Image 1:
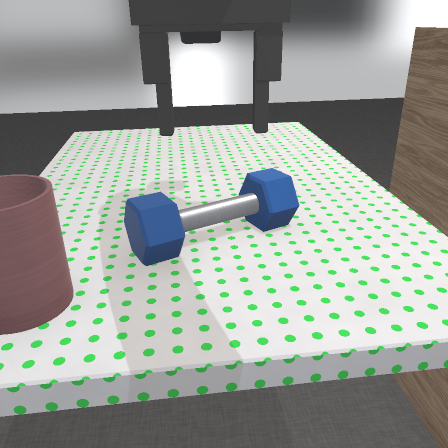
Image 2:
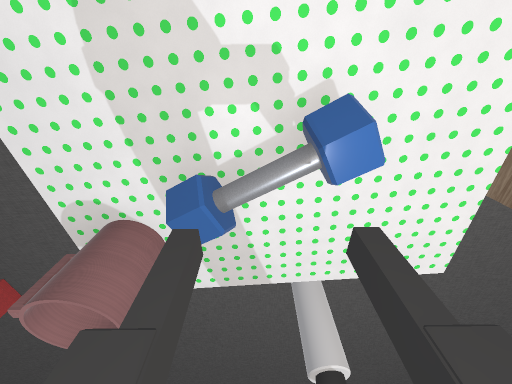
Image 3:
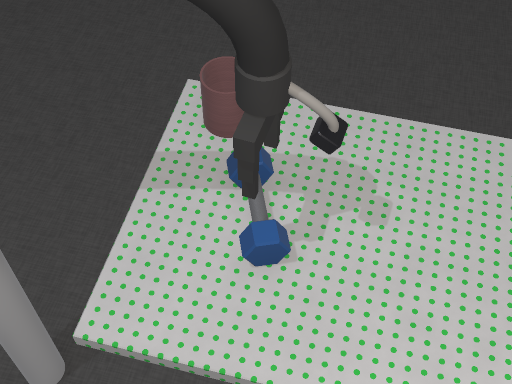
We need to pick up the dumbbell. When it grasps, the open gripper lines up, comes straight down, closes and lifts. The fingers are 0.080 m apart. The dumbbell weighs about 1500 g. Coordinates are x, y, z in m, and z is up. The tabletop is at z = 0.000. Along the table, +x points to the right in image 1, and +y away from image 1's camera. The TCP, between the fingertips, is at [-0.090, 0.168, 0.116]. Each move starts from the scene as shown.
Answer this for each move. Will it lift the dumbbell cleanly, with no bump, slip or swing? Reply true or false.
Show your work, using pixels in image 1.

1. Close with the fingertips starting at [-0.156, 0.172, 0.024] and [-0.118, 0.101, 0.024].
Open fingertips: [157, 215] and [186, 245]
Their height above the table: 0.024 m
Way in: clear.
The fingers overlap it by 0.037 m from their tips.
Width at the pads: 0.069 m
Once gripped, the pads press on it head-on.
Weight: about 1500 g
Center of mass: [214, 212], 0.052 m horizontally from the middle of where it's gripped
That's more twist than the pads can resist.
Answer: false

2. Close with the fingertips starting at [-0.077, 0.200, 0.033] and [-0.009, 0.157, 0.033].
Open fingertips: [227, 197] and [291, 211]
Their height above the table: 0.033 m
Way in: clear.
The fingers overlap it by 0.028 m from their tips.
They meet a corner or a slope.
That's too steep for friction to hold.
Answer: false
